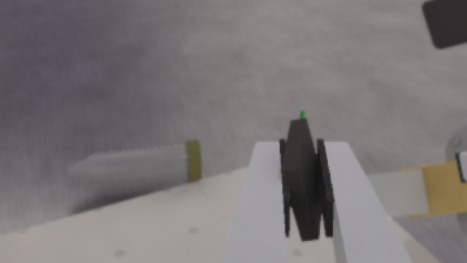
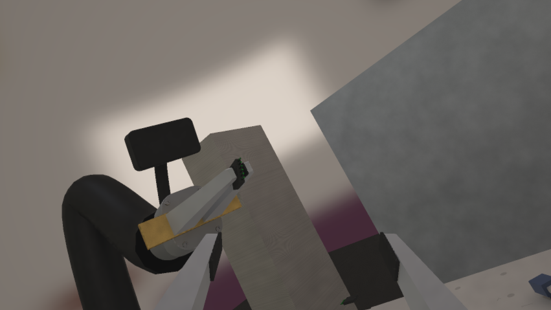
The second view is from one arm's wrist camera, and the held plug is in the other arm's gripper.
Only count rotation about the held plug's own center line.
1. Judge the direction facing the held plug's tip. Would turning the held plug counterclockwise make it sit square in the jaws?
yes
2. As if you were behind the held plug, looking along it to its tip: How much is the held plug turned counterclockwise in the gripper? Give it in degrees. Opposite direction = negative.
+15
